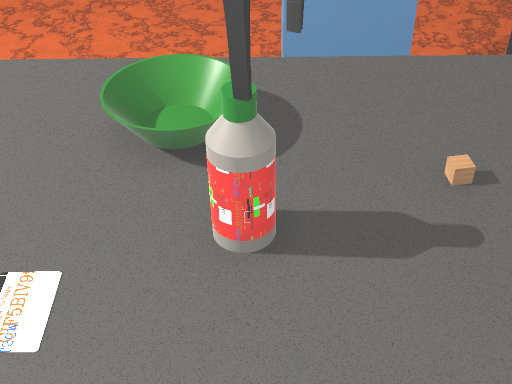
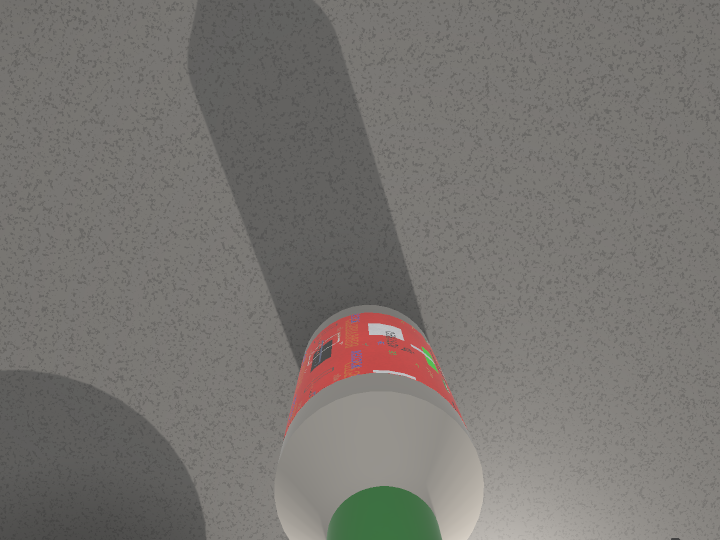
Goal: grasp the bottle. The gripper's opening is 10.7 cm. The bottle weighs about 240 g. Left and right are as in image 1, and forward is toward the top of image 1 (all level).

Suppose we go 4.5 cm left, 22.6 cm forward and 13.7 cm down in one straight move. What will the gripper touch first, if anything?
The bottle
